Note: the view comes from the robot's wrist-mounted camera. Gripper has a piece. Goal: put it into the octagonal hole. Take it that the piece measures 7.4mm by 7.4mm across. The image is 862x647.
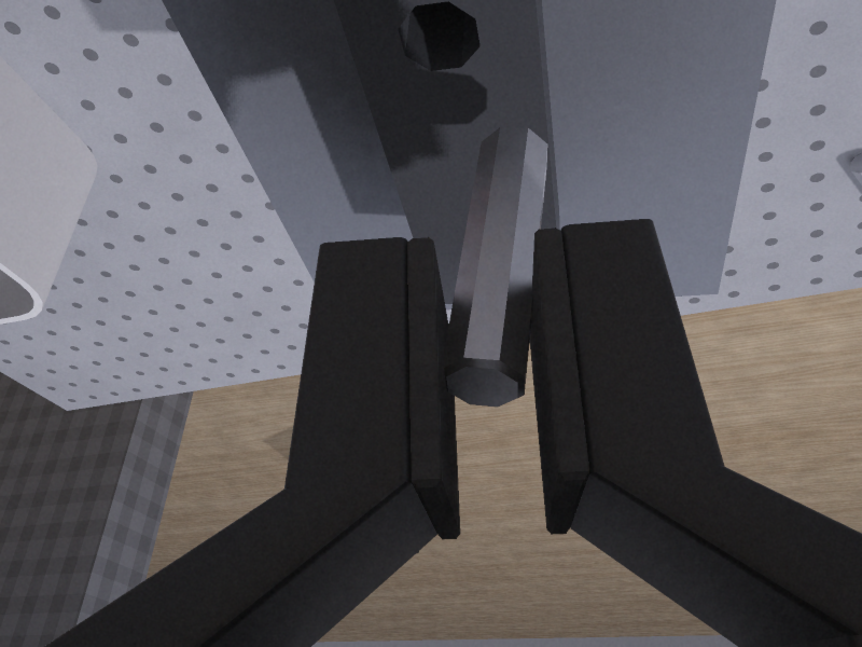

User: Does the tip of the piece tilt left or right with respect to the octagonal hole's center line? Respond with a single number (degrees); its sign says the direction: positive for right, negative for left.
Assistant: 5.4
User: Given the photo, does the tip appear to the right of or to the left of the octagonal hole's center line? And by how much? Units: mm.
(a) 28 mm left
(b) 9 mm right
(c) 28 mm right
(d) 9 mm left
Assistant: b
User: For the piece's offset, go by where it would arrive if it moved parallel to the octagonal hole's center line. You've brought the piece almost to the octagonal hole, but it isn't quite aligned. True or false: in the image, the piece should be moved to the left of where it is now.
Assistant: True
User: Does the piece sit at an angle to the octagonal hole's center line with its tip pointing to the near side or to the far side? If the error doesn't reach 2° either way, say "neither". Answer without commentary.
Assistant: Far side
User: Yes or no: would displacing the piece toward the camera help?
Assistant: Yes
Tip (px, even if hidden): (514, 150)
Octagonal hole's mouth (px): (439, 37)
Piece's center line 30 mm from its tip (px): (484, 369)
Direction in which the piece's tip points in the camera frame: [0.15, -0.79, 0.59]
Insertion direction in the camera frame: [0.06, -0.84, 0.54]
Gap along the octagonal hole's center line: 8 mm
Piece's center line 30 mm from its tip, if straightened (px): (514, 383)
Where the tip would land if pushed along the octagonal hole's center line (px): (514, 105)
